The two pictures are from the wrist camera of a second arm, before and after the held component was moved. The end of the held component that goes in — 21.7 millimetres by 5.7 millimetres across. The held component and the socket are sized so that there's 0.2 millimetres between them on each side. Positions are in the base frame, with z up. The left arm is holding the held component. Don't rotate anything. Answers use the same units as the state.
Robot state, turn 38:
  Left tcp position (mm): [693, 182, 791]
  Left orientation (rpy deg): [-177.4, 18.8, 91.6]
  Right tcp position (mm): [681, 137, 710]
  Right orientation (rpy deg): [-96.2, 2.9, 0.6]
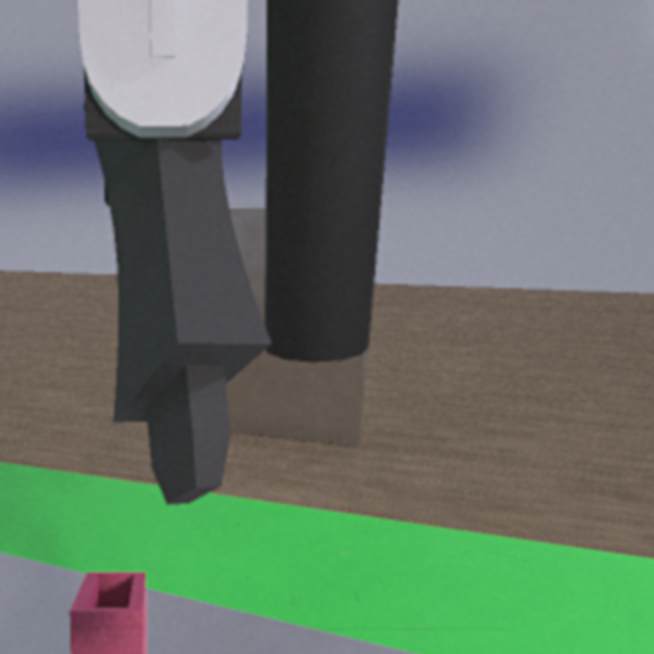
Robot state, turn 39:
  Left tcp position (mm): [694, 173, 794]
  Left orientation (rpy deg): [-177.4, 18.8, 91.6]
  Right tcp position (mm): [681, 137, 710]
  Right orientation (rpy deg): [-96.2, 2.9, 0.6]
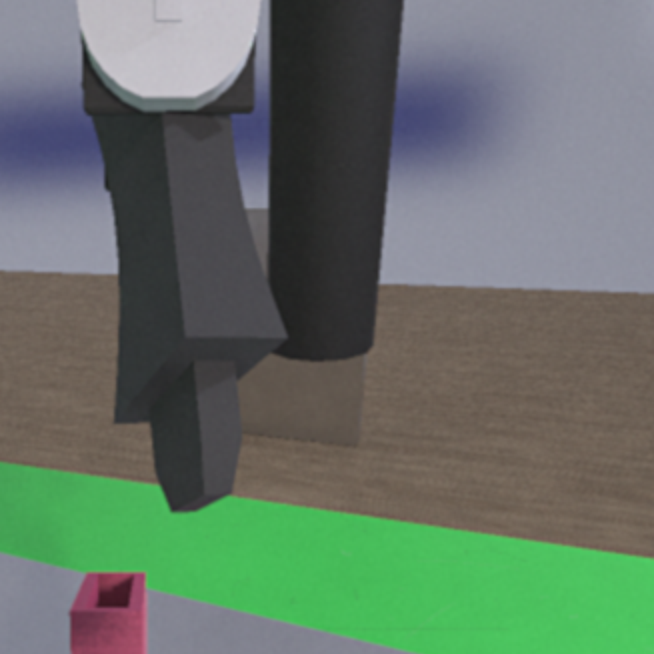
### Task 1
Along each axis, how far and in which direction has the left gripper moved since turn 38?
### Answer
[1, -9, 3]
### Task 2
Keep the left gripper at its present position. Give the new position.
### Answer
[694, 173, 794]
